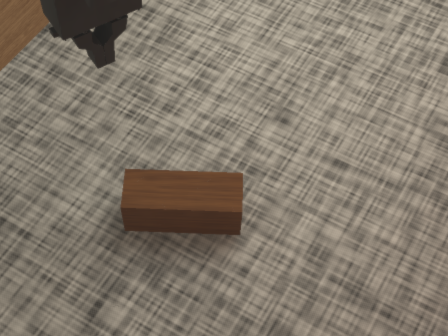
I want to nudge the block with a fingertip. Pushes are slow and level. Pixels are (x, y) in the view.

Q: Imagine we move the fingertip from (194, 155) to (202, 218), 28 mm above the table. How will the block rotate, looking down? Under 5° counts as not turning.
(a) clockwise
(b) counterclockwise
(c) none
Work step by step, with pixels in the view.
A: In the view, it goes mostly down.
The center of mass is at (183, 202).
The push's line passes right of the center of mass.
Pushing down, right of the center of mass, turns it clockwise.
Answer: a
